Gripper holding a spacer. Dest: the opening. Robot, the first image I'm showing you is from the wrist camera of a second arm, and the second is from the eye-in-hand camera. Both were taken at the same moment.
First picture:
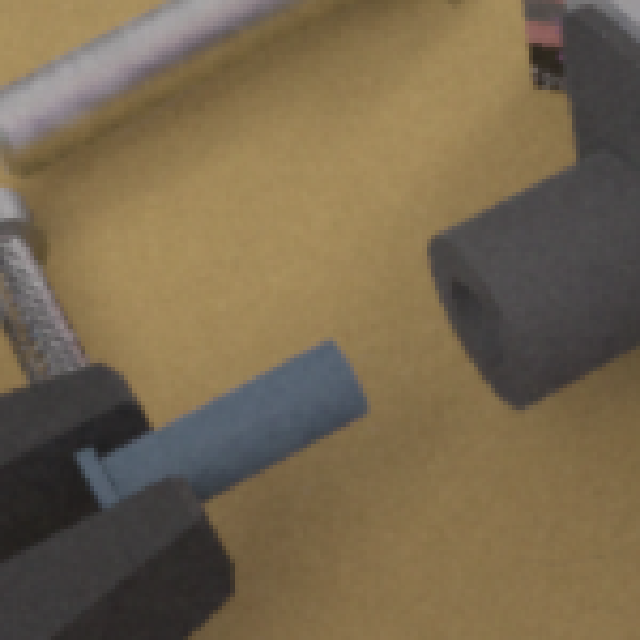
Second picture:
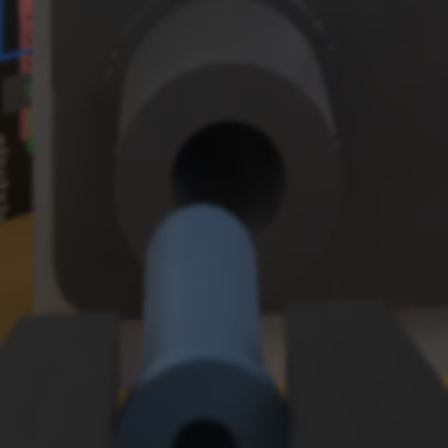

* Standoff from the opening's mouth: 16.5 mm
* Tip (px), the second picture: [200, 262]
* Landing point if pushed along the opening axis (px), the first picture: [465, 314]
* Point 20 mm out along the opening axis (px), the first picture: [332, 400]
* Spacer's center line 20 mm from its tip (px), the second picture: [202, 368]
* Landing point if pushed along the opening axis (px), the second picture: [199, 192]
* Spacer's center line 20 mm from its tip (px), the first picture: [201, 455]
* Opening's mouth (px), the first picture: [477, 323]
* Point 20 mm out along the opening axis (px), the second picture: [233, 267]
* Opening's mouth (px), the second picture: [228, 182]
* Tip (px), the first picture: [348, 376]

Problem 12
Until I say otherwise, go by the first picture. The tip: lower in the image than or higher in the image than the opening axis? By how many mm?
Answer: 1.6 mm higher

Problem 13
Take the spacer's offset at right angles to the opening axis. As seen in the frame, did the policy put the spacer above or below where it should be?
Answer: Above
